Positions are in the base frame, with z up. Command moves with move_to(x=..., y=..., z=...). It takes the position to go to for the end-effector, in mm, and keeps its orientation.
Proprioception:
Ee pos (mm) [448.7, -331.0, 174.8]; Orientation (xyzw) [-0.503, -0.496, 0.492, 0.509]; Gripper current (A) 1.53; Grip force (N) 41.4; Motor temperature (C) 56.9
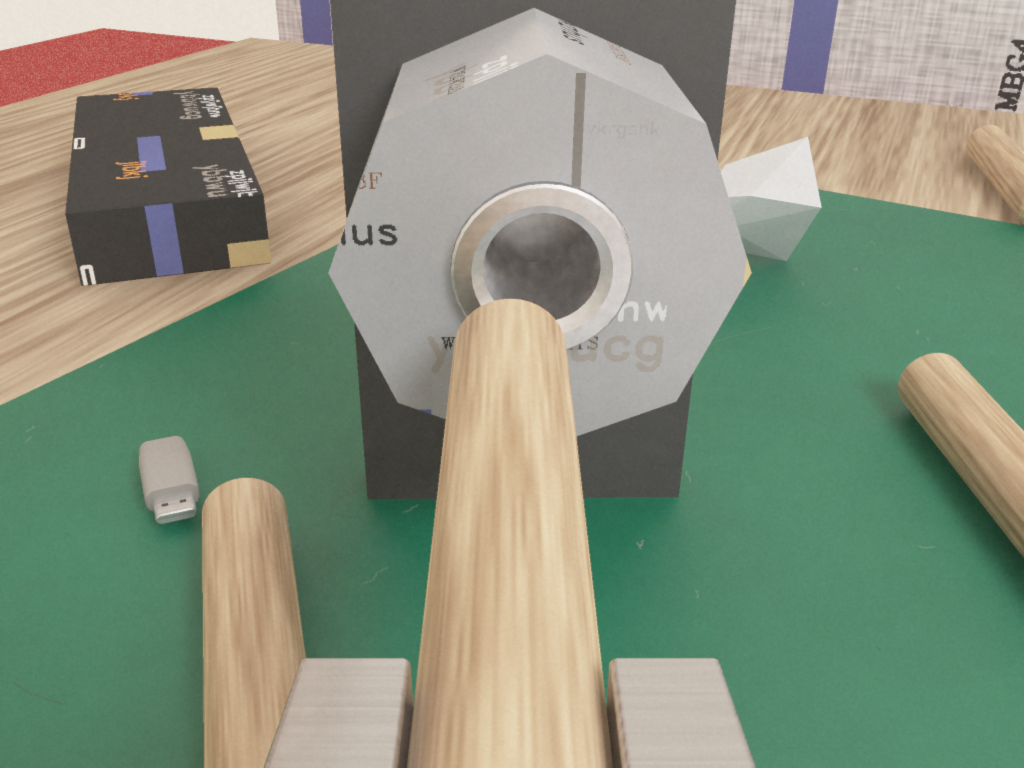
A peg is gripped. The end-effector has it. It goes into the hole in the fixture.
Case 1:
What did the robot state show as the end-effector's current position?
[448.7, -331.0, 174.8]
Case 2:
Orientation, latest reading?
[-0.503, -0.496, 0.492, 0.509]
